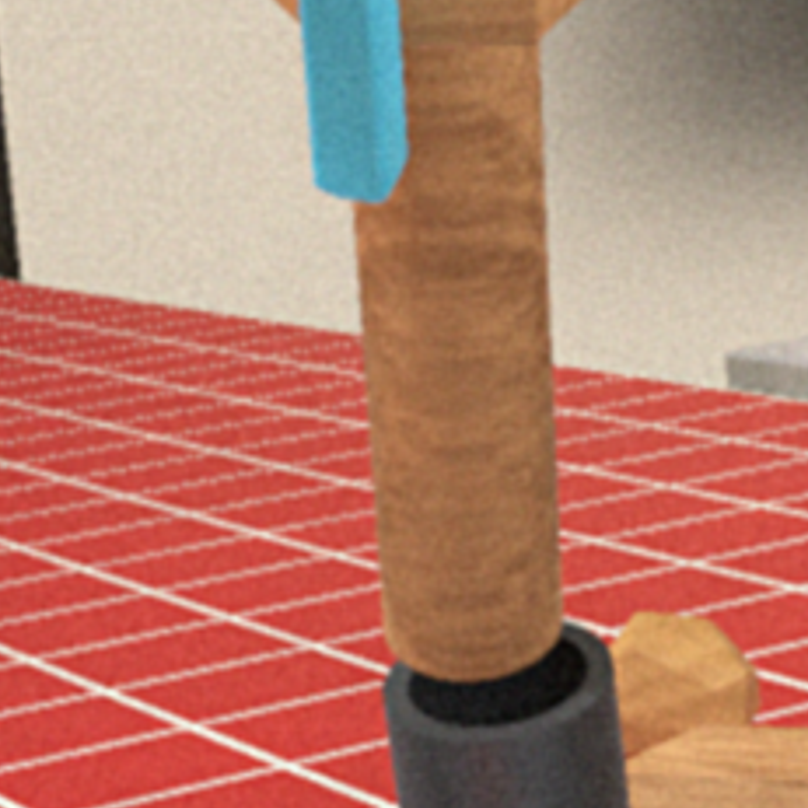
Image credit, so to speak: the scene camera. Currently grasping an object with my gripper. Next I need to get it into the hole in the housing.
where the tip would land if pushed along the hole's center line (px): (478, 660)
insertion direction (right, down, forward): [0.06, 0.93, 0.37]
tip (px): (473, 620)
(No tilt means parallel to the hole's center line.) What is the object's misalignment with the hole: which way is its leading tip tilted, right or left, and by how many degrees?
Left, 3 degrees
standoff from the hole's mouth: 4.0 mm
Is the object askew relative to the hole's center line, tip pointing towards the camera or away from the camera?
away
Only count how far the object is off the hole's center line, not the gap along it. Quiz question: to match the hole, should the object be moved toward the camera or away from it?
Toward it
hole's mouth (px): (498, 676)
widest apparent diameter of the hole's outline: 183 px
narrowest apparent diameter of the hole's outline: 96 px
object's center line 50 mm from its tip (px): (445, 130)
